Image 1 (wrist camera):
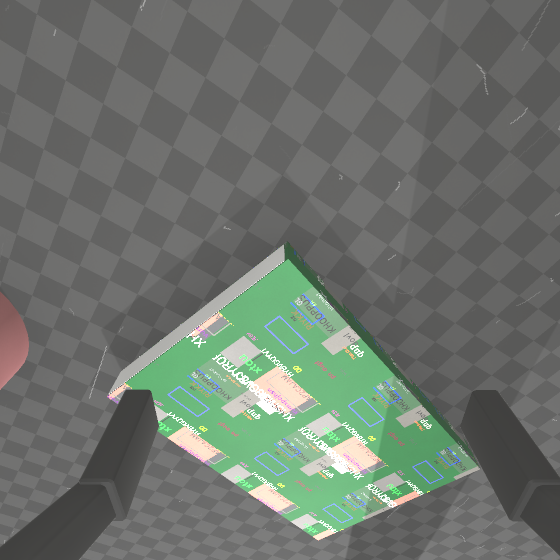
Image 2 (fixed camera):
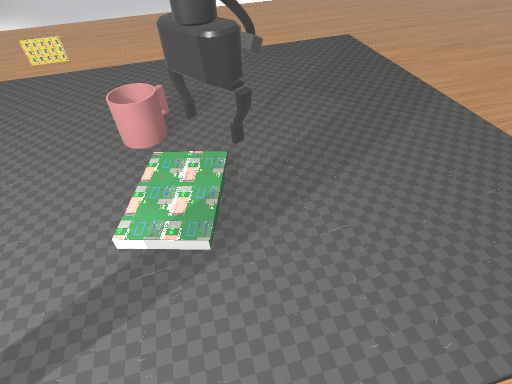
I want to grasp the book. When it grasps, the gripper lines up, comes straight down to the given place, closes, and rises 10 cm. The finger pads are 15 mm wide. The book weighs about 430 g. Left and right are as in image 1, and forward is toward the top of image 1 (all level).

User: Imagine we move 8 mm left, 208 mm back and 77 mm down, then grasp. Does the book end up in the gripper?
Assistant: No

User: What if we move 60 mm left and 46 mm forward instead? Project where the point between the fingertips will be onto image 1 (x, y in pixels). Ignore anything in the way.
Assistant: (95, 287)

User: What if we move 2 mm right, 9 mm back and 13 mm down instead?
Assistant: (312, 399)

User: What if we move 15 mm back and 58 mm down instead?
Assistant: (300, 338)

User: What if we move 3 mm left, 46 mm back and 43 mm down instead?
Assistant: (293, 405)

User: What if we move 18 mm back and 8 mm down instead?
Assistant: (307, 427)

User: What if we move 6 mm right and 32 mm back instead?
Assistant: (321, 470)

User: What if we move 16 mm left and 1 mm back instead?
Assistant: (261, 410)

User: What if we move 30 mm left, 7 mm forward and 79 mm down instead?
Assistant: (240, 279)
